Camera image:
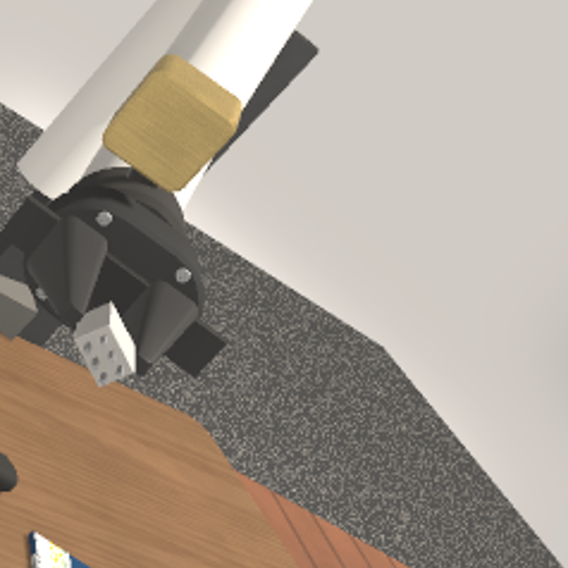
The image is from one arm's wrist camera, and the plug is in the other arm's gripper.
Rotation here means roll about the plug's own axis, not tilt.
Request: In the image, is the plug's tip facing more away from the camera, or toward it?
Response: Toward
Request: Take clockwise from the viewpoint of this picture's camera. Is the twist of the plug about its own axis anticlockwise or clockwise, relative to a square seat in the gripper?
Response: Clockwise
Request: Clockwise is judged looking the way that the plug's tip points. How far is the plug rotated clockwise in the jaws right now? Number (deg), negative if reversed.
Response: -25.9
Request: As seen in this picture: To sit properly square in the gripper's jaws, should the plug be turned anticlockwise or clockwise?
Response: Anticlockwise
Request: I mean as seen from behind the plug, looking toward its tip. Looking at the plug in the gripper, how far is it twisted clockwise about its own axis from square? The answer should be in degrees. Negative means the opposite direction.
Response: -25.9
